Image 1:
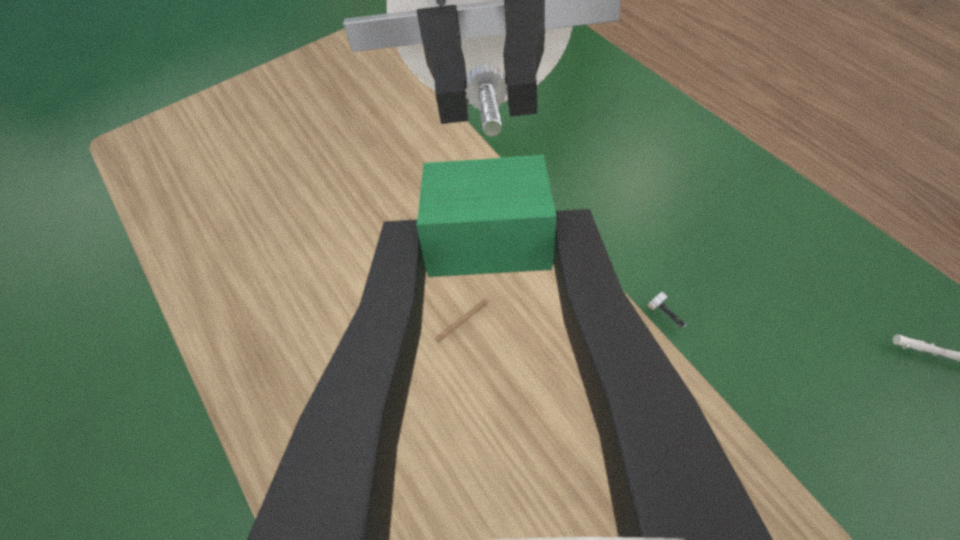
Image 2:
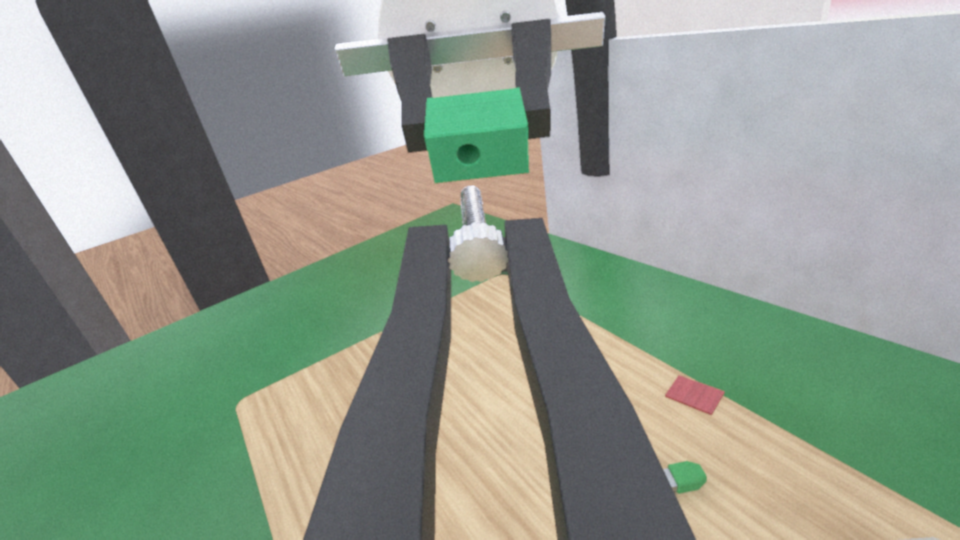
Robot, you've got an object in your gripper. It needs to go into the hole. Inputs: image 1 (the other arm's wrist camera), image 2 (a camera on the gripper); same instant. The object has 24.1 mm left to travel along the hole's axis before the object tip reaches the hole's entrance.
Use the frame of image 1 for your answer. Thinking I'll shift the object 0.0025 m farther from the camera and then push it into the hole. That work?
No. Tilt the object's tail end 3° right and 2° farther from the camera, pivoting on its tip. Then make that move, and slide it straight in.
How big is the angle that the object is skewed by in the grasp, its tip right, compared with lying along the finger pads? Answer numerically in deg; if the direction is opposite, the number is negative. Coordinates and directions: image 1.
2
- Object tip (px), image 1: x=492, y=128
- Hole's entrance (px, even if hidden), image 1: x=497, y=181
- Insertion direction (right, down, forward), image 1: [0.03, 0.73, -0.68]
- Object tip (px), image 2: x=470, y=194
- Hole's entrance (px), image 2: x=468, y=154
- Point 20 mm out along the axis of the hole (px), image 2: x=470, y=192
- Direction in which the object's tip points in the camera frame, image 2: [-0.10, -0.69, 0.72]
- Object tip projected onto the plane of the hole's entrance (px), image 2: x=468, y=147
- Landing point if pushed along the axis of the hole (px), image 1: x=495, y=174
